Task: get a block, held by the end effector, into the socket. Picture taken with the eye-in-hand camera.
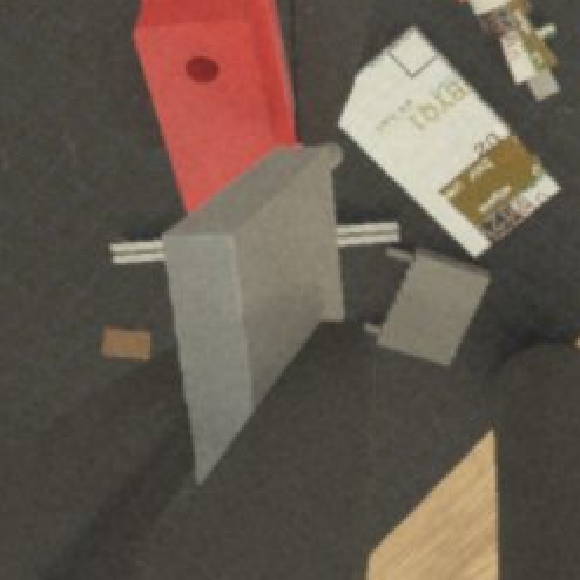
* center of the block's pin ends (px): (342, 267)
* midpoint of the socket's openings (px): (229, 177)
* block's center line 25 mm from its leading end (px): (298, 329)
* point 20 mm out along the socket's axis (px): (219, 251)
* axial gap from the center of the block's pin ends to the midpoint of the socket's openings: 9 mm
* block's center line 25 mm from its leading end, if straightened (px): (344, 369)
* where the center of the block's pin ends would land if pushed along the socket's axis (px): (341, 237)
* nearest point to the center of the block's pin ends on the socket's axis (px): (225, 207)
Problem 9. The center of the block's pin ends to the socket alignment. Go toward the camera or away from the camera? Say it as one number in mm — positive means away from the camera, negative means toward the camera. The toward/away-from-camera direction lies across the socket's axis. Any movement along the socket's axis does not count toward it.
-14
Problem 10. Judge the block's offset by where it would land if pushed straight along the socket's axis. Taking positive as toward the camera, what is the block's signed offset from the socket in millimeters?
-14 mm
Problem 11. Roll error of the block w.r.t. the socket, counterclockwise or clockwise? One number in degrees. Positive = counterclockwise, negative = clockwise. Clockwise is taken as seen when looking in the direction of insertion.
0
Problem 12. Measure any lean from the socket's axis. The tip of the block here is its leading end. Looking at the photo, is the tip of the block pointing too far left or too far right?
It's pointing too far right.
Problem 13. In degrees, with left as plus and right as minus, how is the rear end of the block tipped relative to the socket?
+18°
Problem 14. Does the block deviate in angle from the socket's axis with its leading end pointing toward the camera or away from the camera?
away
